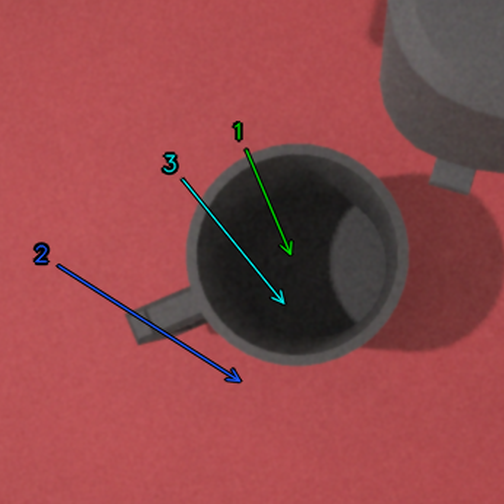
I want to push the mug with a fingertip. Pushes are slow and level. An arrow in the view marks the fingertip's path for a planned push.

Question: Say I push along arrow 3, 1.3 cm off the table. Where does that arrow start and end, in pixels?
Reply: From (182, 179) to (283, 302)

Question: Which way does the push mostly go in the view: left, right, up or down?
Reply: down

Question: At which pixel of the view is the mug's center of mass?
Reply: (293, 267)

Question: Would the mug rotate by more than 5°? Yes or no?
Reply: Yes
